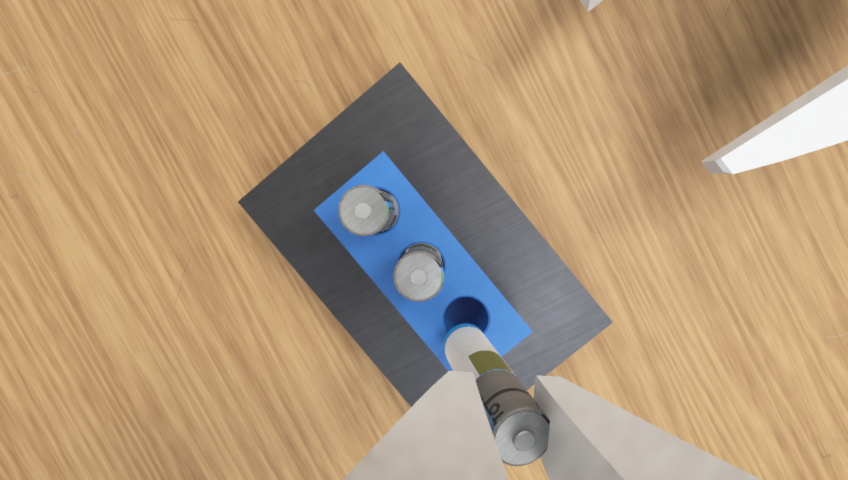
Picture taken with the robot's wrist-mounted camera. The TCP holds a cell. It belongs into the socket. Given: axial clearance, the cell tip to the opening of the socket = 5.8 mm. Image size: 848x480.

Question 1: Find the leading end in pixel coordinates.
(463, 343)

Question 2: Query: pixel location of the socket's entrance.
(466, 319)

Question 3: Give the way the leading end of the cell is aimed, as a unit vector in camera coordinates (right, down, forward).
[-0.17, -0.18, 0.97]

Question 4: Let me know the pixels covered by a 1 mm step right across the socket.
2.9

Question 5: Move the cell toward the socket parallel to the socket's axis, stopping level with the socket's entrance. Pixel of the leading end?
(462, 338)

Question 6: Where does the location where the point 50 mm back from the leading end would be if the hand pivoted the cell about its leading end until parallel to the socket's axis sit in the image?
(480, 413)

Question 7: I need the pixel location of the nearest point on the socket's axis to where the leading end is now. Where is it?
(467, 323)

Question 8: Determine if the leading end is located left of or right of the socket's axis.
left

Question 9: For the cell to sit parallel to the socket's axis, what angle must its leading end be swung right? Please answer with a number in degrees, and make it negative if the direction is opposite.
9

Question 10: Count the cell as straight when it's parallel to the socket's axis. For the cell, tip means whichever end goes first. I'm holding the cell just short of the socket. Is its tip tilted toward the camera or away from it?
Toward the camera.

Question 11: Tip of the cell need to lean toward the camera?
No

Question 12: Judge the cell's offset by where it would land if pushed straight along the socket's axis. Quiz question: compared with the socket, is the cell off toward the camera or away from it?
Away from it

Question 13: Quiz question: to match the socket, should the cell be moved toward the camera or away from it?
Toward it

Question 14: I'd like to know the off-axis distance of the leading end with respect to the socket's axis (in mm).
6.8 mm
